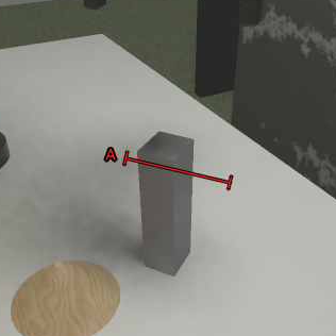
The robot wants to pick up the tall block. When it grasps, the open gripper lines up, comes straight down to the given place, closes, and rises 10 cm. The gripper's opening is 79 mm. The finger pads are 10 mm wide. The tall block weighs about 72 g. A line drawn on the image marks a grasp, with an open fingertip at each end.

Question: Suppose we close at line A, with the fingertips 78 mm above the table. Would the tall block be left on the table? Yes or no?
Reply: No
